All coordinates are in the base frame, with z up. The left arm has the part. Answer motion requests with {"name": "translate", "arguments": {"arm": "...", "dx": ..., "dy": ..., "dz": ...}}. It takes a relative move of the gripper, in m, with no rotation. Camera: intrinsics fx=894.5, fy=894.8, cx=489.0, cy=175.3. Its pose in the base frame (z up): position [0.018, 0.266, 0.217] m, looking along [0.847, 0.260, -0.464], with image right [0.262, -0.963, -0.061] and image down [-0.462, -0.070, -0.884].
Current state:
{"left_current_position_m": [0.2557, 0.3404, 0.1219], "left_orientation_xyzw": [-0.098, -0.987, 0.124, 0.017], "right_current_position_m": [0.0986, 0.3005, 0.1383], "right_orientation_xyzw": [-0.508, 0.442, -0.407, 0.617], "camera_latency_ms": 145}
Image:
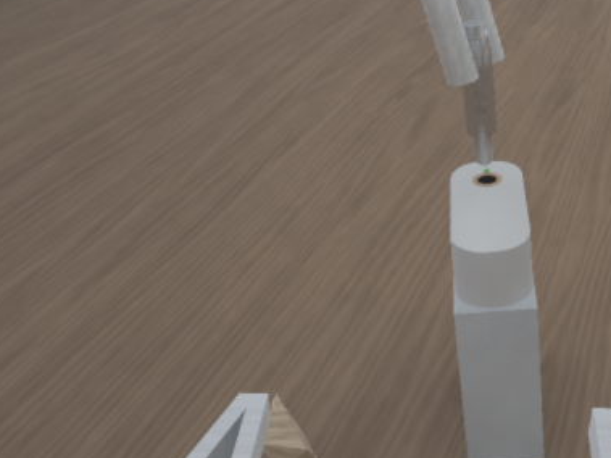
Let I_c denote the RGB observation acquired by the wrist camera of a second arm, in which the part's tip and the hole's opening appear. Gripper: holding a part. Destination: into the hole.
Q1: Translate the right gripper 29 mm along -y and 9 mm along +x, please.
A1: {"name": "translate", "arguments": {"arm": "right", "dx": 0.0090, "dy": -0.0290, "dz": 0.0000}}
